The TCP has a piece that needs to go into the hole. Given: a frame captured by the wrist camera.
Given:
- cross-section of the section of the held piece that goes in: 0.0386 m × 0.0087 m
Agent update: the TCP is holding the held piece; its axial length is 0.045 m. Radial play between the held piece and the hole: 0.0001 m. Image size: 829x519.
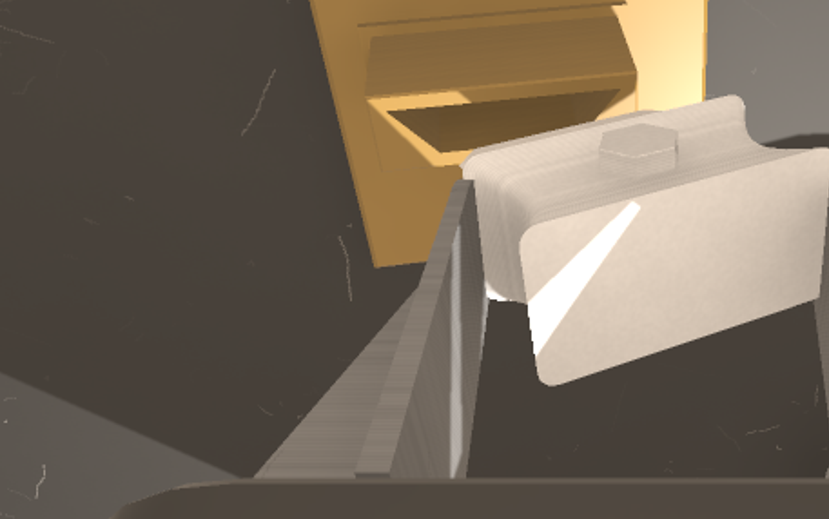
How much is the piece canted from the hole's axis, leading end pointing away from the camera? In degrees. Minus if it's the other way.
+9
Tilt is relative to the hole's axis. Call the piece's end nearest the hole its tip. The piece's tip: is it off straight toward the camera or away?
Away, by 9°.
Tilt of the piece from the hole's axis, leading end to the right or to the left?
Left
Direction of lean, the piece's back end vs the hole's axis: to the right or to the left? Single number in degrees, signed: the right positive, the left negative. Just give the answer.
+16
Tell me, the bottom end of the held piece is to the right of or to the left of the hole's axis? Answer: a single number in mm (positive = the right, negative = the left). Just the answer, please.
+9
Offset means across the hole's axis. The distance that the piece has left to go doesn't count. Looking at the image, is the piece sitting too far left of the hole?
No
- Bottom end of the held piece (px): [563, 147]
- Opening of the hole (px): [508, 123]
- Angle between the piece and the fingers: 30 deg
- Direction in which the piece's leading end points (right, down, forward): [-0.44, -0.42, 0.80]
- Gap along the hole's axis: 7 mm
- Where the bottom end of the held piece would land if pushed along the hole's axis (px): [559, 126]
